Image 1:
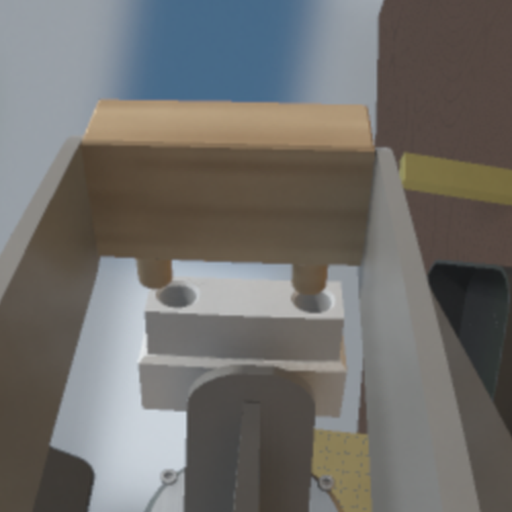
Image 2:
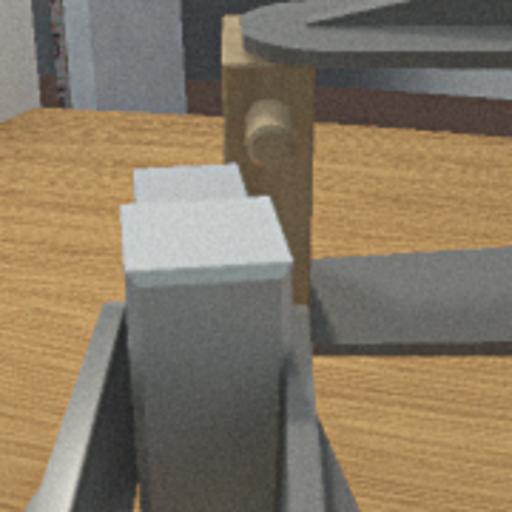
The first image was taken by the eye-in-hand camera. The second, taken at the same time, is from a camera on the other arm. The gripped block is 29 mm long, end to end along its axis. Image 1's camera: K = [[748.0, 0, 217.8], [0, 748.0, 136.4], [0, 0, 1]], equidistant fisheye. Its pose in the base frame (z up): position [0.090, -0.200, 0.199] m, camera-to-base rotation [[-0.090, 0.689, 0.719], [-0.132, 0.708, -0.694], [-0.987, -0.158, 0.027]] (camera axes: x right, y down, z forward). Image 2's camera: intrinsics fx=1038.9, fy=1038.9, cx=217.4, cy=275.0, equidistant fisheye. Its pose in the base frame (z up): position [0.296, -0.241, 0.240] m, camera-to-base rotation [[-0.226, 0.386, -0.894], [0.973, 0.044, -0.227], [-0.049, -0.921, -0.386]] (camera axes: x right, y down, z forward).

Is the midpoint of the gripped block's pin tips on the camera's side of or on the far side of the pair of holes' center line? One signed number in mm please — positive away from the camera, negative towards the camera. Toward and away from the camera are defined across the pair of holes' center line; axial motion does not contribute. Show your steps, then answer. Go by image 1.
Image 1: leading end at (231, 283), pair of holes at (245, 297)
Image 2: leading end at (271, 241), pair of holes at (188, 312)
Let g be the gap along the axis, d the offset away from image 1's camera, and s the offset to the right in image 1
s ≈ -2.2 mm
In image 1 it looks 2.1 mm out along the axis: 0.78 g + 0.62 d + 0.01 s = 2.1
In image 2 it looks 10.8 mm across the axis (right is positive): -0.99 d - 0.15 s = 10.8
Solving: g = 11.1 mm, d = -10.6 mm
Answer: -10.6

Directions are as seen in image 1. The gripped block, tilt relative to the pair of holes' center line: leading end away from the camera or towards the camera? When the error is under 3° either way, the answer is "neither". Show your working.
If it were straight, the gripped block would be seen about 52° from end-on
It's seen about 45° from end-on
Its rear end leans 52 - 45 = 7° towards the camera, so its leading end points away from the camera
Answer: away

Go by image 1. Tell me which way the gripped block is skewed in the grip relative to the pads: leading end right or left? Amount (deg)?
right, 1°

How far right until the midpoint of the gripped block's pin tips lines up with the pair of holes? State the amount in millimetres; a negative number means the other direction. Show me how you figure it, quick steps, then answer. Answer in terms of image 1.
Leading end at (231, 283), pair of holes at (245, 297)
Gap along the axis ≈ 11.1 mm
Pushed straight in, it lands at (230, 337)
Its miss has a component of 13.4 px left
Scale that way ≈ 5.98 px/mm
Offset = 13.4 / 5.98 = 2.2 mm
Answer: 2.2
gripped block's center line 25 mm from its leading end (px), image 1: (229, 148)
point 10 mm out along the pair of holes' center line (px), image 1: (246, 249)
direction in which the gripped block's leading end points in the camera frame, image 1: [0.02, 0.83, 0.55]
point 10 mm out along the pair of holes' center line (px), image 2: (180, 266)
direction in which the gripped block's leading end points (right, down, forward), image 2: [-0.01, 0.51, -0.86]
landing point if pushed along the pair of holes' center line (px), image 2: (287, 290)
